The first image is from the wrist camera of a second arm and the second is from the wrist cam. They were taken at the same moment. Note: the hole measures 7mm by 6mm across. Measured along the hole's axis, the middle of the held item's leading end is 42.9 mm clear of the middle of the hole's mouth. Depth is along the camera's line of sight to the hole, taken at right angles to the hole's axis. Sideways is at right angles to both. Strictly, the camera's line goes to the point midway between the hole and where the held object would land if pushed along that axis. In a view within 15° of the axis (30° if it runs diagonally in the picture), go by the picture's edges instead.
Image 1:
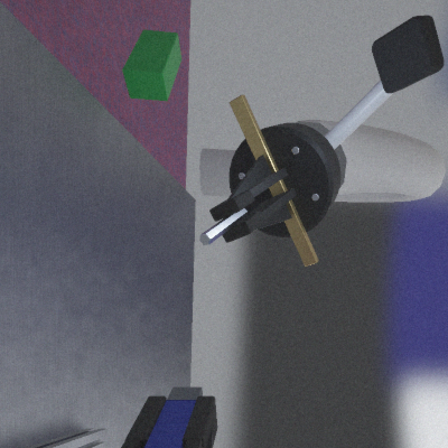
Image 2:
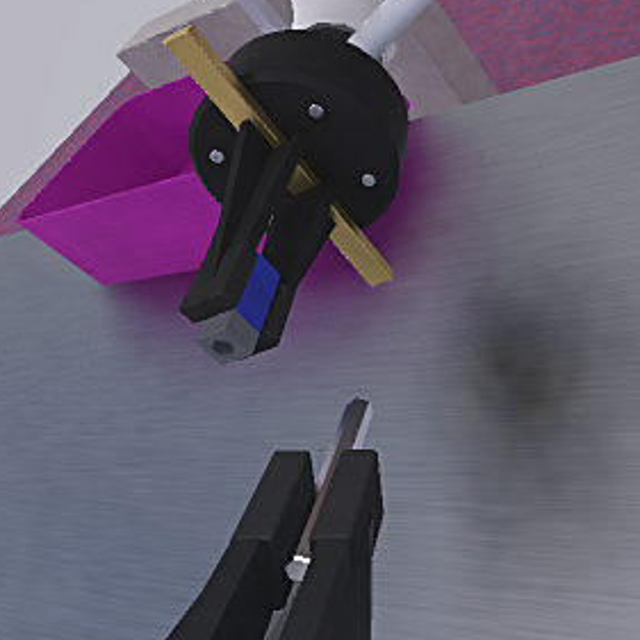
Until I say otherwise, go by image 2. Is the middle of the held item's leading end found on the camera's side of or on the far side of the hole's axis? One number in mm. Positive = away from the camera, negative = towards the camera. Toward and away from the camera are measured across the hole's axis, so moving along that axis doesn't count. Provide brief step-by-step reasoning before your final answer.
Image 2: tip at [360, 408], hole at [223, 348]
Image 1: tip at [204, 239], hole at [188, 397]
Let g be the gap along the axis, d the offset away from image 2's camera, and s the offset to the right in image 2
s ≈ 36.0 mm
In image 2 it looks 4.2 mm out along the axis: 0.77 g + 0.63 d - 0.06 s = 4.2
In image 1 it looks 67.4 mm out along the axis: 0.65 g - 0.72 d + 0.26 s = 67.4
Solving: g = 42.7 mm, d = -42.1 mm
Final answer: -42.1
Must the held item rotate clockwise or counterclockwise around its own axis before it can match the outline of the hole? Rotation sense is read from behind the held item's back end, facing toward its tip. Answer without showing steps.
counterclockwise
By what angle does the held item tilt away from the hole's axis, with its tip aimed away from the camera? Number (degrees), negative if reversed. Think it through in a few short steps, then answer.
If it were straight, the held item would be seen about 53° from end-on
It's seen about 37° from end-on
Its back end leans 53 - 37 = 16° towards the camera, so its tip points away from the camera
Final answer: 16
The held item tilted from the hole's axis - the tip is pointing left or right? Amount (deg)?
right, 7 deg
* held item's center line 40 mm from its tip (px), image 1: [238, 215]
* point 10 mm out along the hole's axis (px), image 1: [194, 382]
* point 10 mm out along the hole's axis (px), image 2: [212, 374]
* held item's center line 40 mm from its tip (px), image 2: [311, 540]
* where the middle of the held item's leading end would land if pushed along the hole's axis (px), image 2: [385, 280]
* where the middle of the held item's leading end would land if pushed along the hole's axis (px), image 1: [179, 270]
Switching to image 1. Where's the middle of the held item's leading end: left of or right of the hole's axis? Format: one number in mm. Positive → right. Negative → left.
-25.2
